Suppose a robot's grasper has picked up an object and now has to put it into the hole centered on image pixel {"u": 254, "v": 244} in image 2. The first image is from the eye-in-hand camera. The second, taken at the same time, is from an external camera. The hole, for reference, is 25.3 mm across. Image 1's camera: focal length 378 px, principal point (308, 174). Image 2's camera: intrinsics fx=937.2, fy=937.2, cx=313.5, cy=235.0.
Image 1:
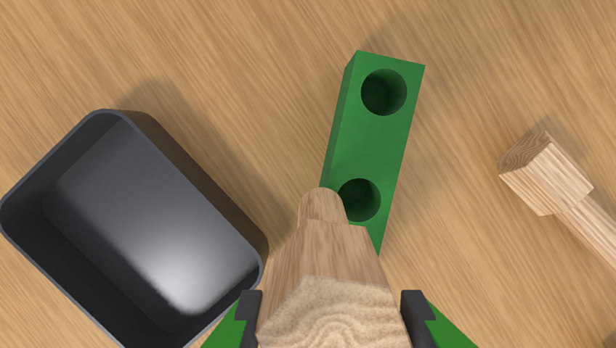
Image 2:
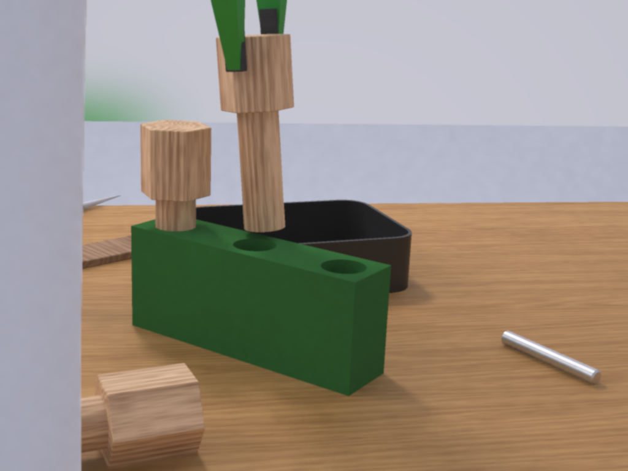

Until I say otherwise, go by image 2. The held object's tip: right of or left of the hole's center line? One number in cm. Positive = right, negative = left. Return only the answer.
0.55
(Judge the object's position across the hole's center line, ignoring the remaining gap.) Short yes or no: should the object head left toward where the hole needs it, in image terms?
Yes
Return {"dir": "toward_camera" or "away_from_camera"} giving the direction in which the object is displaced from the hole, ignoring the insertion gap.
{"dir": "away_from_camera"}
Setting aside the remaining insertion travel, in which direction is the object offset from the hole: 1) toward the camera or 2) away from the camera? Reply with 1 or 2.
2
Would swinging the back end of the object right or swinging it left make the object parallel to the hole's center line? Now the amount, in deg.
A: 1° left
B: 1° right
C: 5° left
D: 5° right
D
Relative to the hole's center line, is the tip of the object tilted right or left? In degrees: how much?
right, 5°
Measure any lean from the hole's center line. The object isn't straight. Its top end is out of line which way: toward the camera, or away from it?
away
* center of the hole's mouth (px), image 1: (358, 200)
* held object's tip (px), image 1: (321, 208)
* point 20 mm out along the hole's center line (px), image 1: (364, 208)
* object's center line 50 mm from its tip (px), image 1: (324, 246)
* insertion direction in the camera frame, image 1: [-0.01, -0.13, 0.99]
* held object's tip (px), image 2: (264, 227)
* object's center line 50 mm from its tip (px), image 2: (259, 144)
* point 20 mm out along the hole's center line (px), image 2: (255, 211)
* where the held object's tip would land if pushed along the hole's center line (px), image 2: (264, 235)
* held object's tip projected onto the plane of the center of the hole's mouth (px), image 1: (320, 206)
